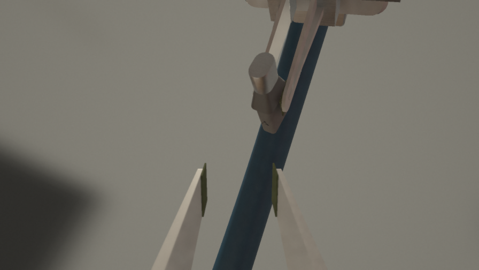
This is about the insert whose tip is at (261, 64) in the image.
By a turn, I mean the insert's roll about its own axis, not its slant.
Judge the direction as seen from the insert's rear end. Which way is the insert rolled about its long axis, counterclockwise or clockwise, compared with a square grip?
Counterclockwise
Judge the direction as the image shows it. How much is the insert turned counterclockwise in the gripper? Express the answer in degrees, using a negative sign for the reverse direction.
-11
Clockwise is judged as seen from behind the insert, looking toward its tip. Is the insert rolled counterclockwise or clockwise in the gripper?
Counterclockwise
